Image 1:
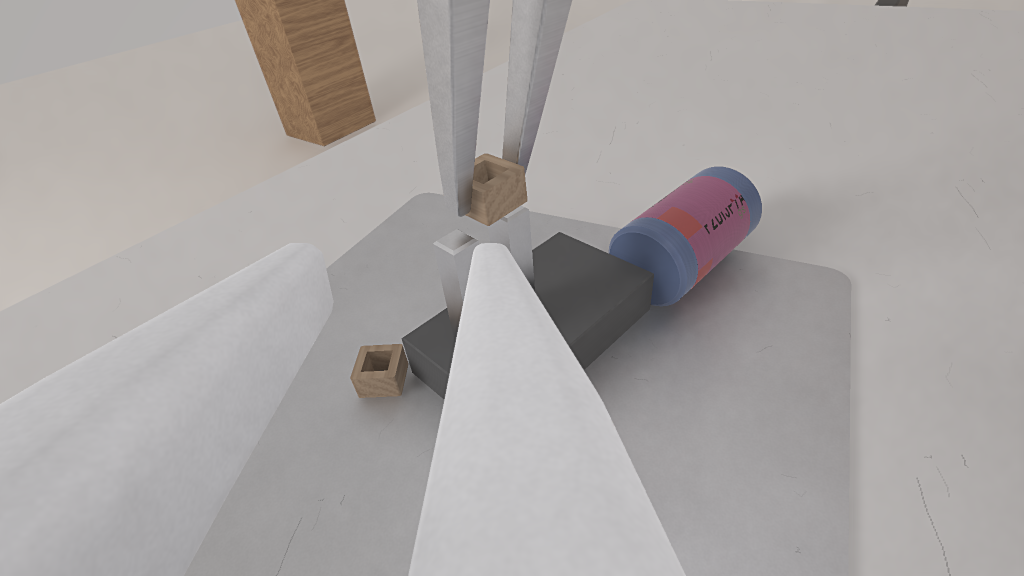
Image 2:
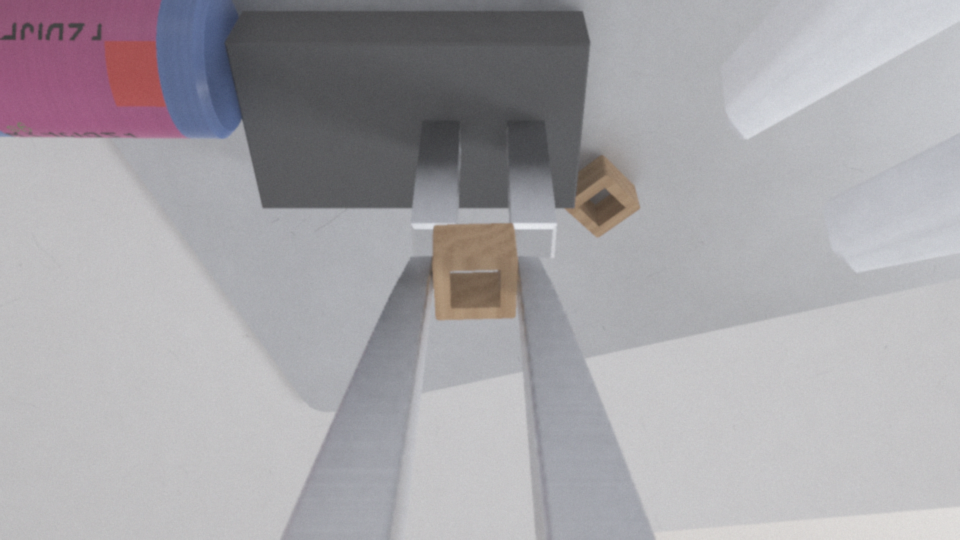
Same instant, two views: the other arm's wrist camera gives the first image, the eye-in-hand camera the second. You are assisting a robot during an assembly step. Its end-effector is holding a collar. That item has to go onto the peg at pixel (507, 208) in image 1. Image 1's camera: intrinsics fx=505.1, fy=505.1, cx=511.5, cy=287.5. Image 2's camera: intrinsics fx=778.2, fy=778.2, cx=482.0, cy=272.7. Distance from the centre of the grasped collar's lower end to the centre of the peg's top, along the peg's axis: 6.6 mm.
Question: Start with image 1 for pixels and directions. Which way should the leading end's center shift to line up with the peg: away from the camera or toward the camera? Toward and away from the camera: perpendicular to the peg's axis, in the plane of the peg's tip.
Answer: Away
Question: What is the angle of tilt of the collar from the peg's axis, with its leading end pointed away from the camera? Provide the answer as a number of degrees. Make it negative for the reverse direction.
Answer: 1
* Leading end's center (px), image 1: [489, 205]
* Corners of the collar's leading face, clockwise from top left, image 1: [450, 209], [490, 185], [529, 201], [488, 227]
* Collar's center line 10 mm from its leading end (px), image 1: [485, 176]
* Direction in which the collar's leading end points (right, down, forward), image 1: [0.11, 0.75, 0.65]
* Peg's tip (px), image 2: [433, 243]
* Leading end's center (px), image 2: [473, 254]
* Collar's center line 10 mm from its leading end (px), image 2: [475, 284]
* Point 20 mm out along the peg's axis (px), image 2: [429, 303]
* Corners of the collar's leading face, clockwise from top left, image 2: [432, 223], [514, 221], [512, 282], [435, 284]
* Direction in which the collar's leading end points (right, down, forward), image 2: [-0.04, -0.66, 0.75]
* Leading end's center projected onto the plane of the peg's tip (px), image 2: [474, 235]
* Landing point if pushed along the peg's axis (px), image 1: [492, 223]
